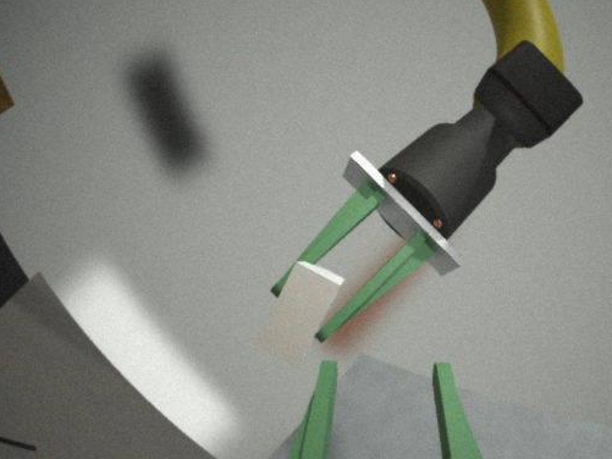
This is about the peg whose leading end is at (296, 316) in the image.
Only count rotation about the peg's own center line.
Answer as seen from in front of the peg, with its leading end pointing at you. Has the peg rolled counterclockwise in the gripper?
Yes
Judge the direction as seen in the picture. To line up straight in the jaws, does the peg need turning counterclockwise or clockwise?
Clockwise
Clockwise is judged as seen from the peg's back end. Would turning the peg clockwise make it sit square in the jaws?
No
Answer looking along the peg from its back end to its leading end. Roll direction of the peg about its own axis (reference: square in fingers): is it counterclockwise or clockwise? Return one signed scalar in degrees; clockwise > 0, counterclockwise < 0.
18
